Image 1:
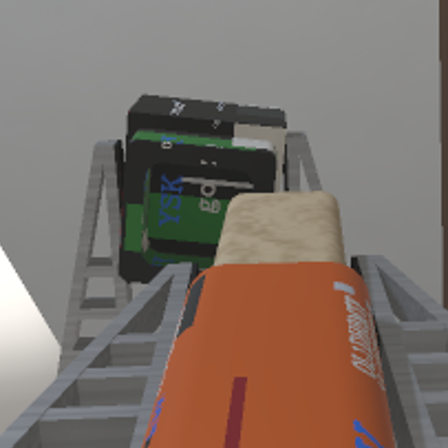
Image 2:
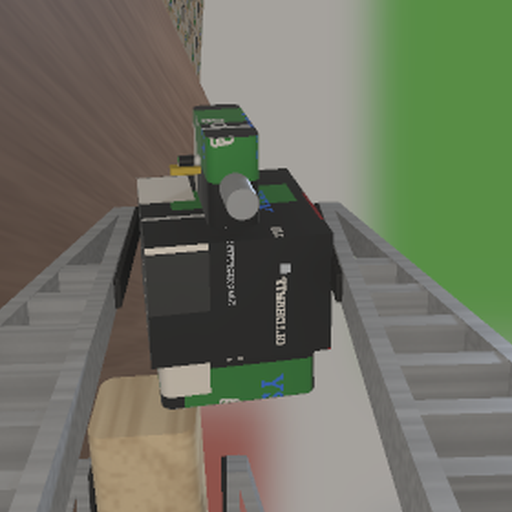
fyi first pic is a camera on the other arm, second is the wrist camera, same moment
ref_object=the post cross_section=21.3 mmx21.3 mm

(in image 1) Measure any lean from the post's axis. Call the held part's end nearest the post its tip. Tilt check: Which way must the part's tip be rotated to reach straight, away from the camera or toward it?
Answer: The tip must be rotated 3° away from the camera.
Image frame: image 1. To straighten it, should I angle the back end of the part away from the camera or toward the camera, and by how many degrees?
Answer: Toward the camera, 3 degrees
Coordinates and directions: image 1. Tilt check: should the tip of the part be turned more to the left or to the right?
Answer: left
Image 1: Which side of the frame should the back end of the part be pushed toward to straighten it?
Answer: Right
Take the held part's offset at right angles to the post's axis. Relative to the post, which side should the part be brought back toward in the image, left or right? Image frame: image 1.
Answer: Right
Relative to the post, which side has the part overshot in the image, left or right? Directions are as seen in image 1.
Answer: Left
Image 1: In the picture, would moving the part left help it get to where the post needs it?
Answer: No
